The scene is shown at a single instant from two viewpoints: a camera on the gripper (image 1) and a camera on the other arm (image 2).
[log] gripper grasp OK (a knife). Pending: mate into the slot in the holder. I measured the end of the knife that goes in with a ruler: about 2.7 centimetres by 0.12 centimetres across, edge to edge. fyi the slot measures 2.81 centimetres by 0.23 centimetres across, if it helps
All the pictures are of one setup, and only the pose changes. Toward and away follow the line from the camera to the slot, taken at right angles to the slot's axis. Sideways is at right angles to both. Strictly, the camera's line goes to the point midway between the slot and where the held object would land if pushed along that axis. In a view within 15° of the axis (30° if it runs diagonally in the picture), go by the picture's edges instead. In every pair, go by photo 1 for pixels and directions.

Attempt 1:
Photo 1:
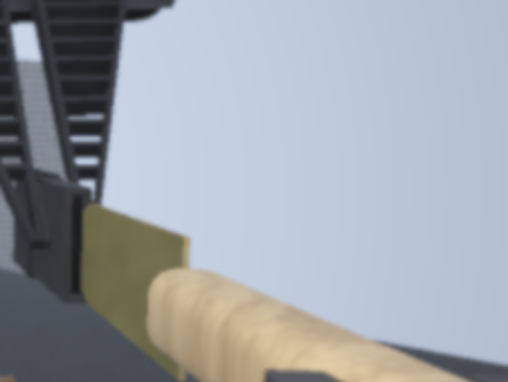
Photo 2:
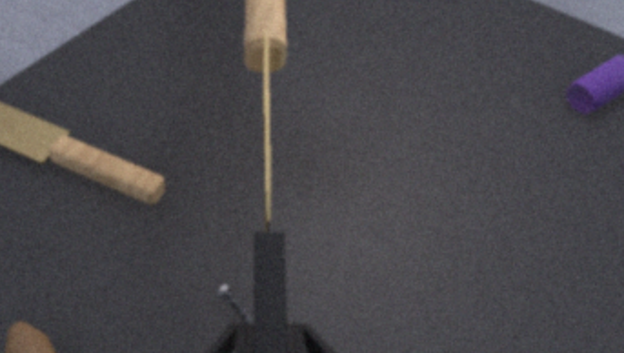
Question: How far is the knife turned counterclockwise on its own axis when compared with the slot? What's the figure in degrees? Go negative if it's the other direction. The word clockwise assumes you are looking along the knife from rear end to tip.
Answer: 0.0
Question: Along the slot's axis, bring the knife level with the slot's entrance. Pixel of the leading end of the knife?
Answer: (77, 245)

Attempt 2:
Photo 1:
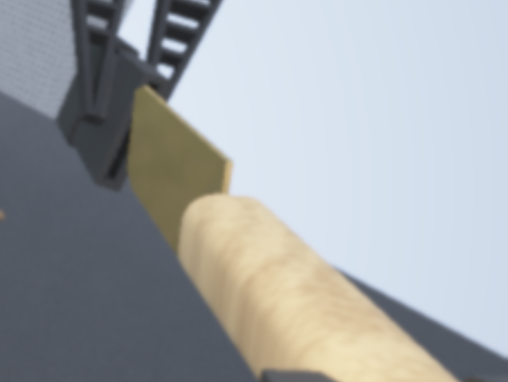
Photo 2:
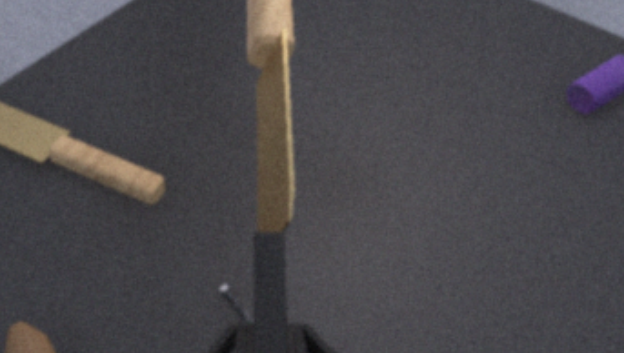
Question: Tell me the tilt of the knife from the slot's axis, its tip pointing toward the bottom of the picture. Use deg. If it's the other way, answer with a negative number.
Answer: -0.3
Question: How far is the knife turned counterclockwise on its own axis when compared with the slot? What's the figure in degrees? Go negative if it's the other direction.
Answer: 18.2
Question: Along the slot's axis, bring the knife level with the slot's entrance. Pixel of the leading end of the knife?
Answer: (127, 124)

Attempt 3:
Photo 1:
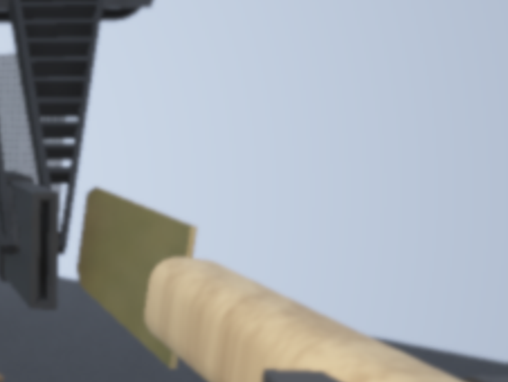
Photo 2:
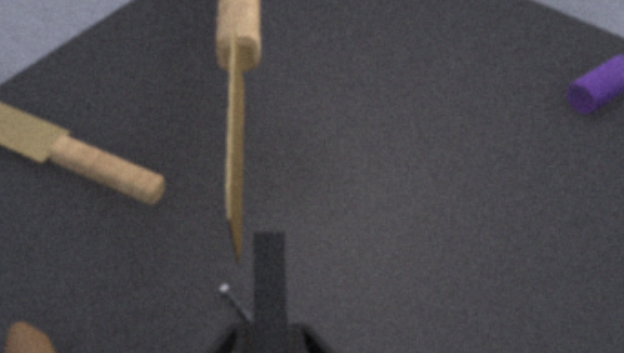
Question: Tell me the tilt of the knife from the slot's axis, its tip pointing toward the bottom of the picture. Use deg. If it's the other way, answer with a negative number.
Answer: -1.8
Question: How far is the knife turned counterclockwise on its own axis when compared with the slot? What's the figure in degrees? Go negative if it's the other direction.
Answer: -5.2
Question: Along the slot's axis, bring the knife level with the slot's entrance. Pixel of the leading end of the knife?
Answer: (79, 230)

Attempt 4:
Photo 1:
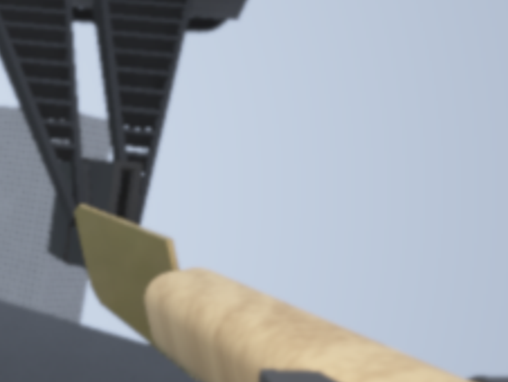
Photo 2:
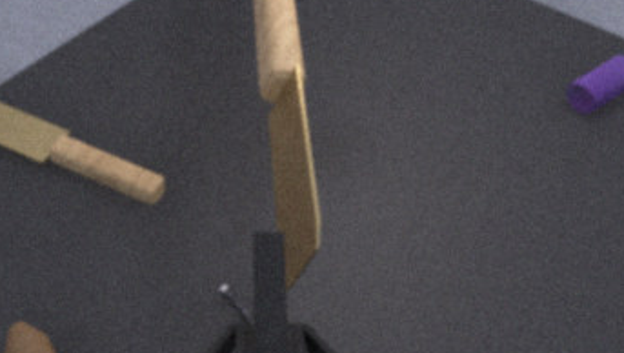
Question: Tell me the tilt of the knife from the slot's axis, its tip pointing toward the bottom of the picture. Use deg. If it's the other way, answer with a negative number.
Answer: -3.1
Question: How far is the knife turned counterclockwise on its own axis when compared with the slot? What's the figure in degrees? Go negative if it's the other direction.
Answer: 19.6
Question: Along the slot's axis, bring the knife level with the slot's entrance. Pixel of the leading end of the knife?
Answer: (81, 248)

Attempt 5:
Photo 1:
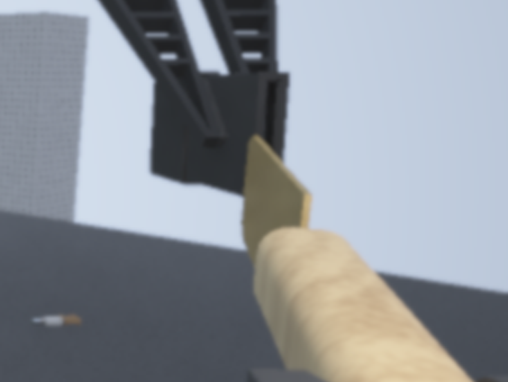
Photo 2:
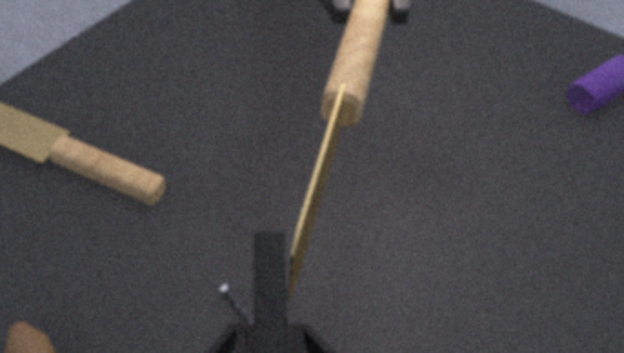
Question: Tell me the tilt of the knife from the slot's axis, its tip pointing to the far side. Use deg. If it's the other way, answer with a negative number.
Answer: 15.2
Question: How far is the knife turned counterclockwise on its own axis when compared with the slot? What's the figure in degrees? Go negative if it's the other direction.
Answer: 0.0
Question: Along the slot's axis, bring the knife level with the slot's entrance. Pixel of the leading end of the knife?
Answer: (241, 181)
